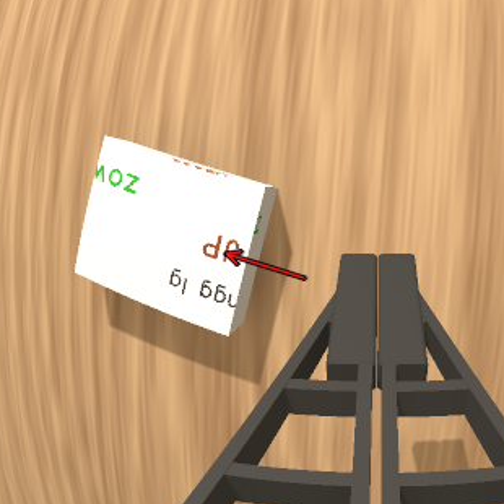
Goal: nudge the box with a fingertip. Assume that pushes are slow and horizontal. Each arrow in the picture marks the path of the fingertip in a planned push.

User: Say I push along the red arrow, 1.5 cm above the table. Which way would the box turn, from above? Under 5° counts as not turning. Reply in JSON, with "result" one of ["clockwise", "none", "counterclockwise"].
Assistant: {"result": "none"}
